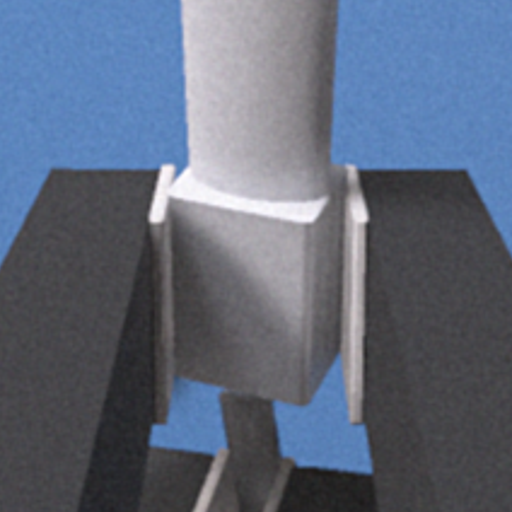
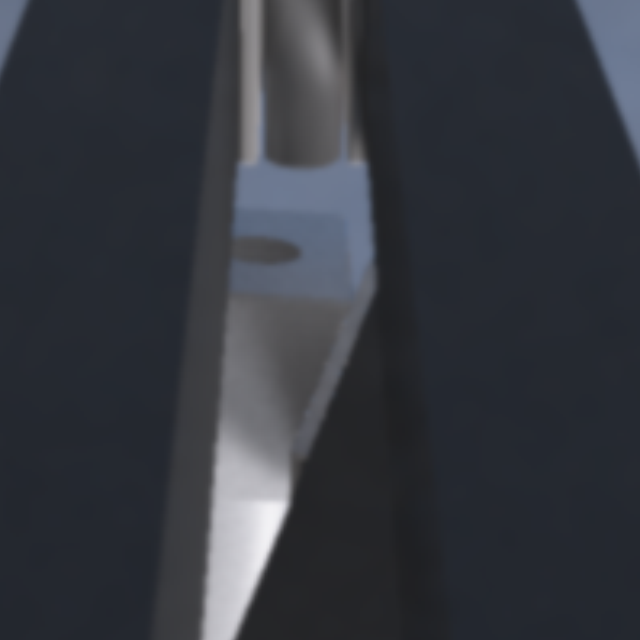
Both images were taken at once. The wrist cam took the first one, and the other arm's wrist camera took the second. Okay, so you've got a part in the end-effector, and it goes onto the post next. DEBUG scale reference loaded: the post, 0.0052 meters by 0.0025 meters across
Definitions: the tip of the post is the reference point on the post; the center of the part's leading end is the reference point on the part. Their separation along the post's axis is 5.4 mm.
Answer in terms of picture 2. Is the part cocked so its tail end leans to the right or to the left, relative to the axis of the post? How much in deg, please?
Left, 6.4 degrees

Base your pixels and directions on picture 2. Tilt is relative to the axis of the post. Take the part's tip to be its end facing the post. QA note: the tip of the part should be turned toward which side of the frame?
Left

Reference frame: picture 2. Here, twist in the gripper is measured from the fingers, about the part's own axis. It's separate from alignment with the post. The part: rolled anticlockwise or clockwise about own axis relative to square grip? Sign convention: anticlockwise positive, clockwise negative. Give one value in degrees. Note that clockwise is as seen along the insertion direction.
-21.3

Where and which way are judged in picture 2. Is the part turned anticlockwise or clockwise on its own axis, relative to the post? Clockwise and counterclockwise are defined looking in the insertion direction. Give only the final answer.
Clockwise

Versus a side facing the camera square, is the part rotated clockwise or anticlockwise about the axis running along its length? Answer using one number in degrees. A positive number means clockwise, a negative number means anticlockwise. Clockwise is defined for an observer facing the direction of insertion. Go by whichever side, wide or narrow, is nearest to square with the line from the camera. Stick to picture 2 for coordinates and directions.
6.2

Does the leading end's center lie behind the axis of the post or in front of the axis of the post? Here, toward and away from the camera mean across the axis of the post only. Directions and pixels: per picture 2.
In front

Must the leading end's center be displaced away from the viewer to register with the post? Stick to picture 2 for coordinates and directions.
Yes

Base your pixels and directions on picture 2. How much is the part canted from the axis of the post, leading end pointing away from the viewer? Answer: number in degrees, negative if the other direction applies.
-3.9

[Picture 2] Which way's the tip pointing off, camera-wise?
Toward the camera.

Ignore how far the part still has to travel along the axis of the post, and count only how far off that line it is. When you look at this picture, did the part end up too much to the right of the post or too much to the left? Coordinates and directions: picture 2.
left
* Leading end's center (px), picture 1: x=258, y=362
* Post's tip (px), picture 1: x=244, y=392
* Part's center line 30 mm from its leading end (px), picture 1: x=259, y=43
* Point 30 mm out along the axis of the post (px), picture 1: x=194, y=97
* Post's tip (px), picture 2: x=302, y=164
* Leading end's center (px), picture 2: x=260, y=250
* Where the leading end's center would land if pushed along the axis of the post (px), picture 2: x=260, y=181
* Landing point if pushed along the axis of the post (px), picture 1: x=266, y=410

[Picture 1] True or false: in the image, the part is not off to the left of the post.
True

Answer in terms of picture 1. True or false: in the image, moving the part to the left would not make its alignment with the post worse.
True
